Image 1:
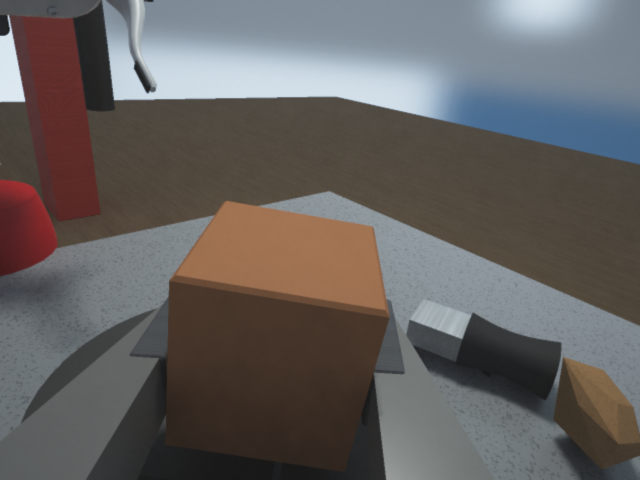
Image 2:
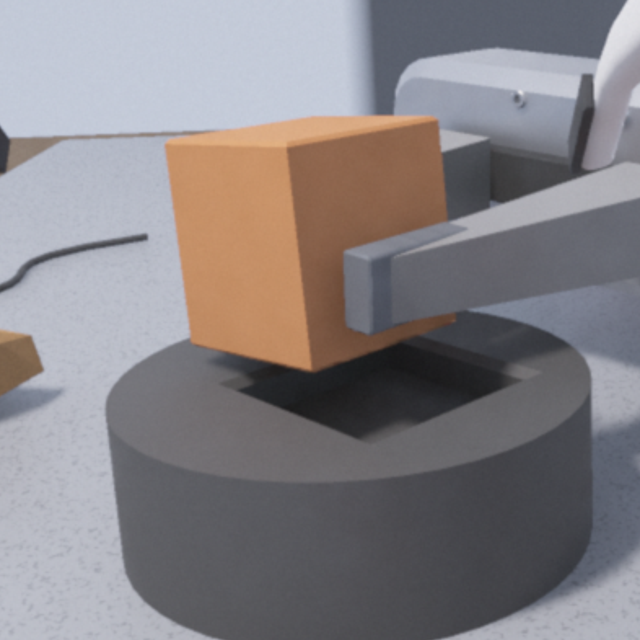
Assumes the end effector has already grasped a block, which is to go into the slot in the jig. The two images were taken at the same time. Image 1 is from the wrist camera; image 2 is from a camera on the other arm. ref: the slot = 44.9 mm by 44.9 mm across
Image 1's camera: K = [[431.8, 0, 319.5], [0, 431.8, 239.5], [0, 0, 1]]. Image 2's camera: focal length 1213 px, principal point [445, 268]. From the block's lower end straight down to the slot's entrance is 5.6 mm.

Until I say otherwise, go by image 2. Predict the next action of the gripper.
Tilt the block's upper end 3 degrees to the right and 4 degrees nearer to the camera, pivoting on its bottom. Move the block 11 mm to the right and 14 mm nearer to the camera. Then push it straight in.
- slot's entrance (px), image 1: [203, 401]
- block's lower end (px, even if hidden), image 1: [268, 393]
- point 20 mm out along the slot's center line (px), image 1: [202, 343]
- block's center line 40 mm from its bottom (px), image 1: [288, 267]
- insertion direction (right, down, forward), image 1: [-0.09, 0.90, 0.42]
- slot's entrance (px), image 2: [379, 377]
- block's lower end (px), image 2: [324, 335]
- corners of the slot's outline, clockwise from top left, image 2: [230, 383], [386, 330], [529, 372], [371, 438]
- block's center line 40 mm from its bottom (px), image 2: [304, 154]
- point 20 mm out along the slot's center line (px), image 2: [375, 287]
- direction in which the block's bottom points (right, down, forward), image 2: [0.09, 0.97, 0.21]
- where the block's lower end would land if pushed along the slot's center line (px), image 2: [325, 359]
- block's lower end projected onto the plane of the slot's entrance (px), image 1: [267, 408]
